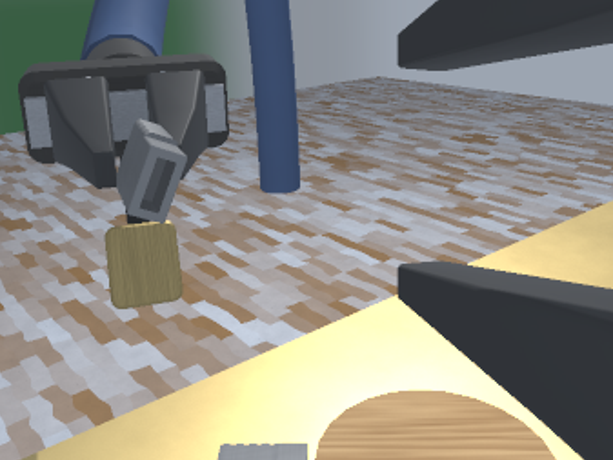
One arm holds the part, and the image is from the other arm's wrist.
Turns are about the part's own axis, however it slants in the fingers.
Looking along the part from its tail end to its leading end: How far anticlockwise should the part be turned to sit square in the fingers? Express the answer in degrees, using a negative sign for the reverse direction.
-24

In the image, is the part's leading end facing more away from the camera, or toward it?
Toward

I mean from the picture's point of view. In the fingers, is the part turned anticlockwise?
No

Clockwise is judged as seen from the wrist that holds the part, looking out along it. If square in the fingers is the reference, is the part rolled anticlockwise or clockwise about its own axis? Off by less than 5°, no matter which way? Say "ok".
Anticlockwise
